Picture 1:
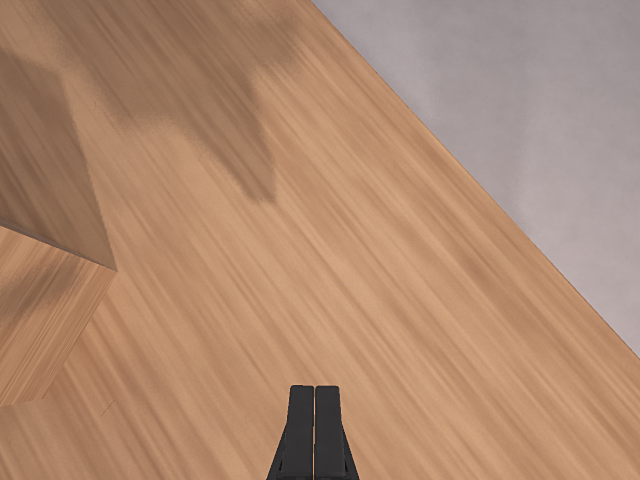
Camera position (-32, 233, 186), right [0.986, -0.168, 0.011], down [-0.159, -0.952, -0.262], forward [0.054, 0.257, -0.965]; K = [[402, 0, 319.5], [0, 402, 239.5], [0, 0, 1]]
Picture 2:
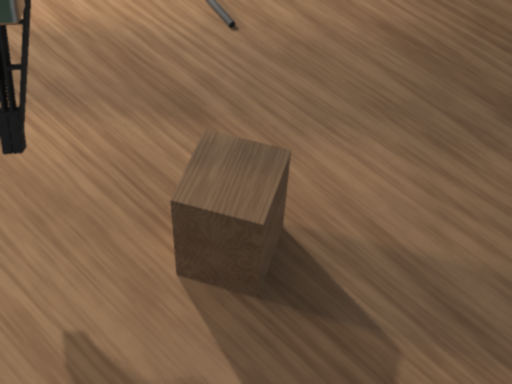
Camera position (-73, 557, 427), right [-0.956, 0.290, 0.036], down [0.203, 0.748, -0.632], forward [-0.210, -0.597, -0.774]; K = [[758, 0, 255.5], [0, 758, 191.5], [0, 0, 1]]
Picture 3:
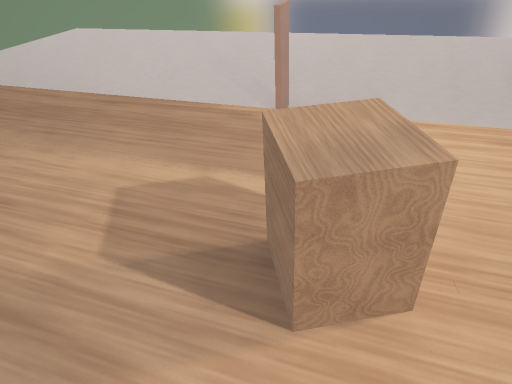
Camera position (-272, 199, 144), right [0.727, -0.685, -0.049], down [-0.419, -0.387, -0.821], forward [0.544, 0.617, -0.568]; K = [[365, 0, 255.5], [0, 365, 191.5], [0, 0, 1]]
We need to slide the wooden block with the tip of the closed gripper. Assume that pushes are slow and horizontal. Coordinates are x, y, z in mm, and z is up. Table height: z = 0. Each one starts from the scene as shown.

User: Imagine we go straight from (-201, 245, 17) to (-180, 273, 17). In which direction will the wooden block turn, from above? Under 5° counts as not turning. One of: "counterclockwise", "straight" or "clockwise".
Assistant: clockwise

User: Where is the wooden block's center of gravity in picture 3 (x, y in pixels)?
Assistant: (337, 211)

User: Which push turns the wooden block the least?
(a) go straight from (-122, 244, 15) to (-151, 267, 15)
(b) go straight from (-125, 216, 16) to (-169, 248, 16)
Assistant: (a)
